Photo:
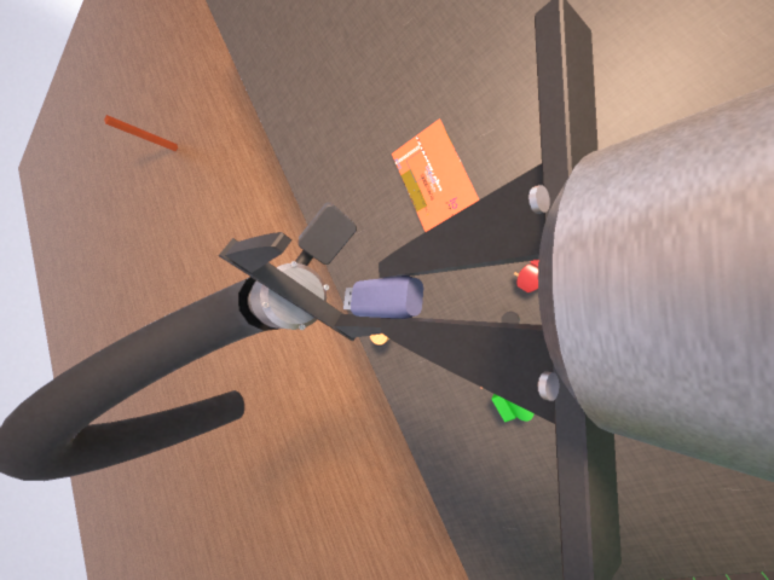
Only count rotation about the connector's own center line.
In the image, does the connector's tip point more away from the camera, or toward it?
away
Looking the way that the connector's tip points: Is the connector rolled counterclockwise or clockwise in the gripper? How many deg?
10° clockwise
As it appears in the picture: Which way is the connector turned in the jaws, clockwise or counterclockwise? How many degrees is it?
10° clockwise
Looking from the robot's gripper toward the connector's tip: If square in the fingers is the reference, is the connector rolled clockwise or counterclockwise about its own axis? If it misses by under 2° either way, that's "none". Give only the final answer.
clockwise
